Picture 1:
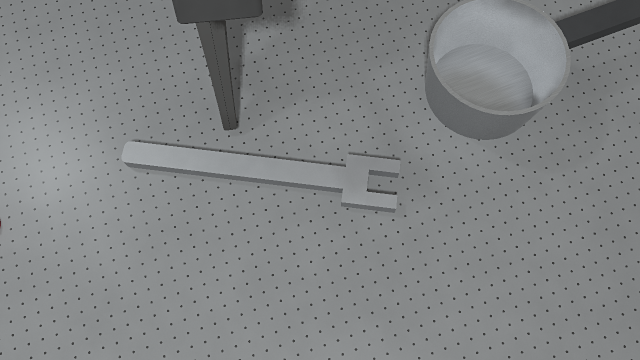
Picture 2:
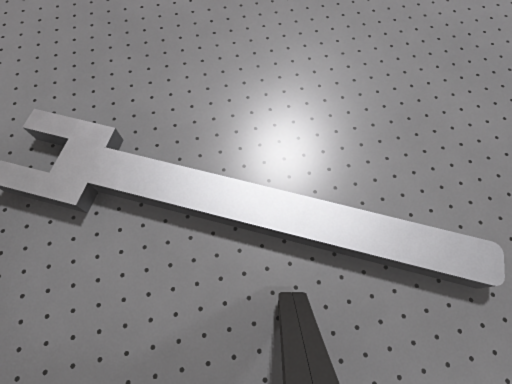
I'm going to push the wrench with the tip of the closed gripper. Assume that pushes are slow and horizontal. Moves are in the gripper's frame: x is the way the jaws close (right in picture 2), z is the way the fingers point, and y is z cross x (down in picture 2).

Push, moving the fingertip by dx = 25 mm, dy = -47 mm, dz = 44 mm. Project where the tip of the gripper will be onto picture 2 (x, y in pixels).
(332, 166)

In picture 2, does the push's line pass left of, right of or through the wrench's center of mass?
Right of it

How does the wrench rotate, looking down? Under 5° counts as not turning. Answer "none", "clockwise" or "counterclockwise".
counterclockwise

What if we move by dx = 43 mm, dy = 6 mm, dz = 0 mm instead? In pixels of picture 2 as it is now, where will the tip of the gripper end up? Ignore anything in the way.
(385, 306)

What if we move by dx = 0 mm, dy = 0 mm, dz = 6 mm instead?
(290, 288)
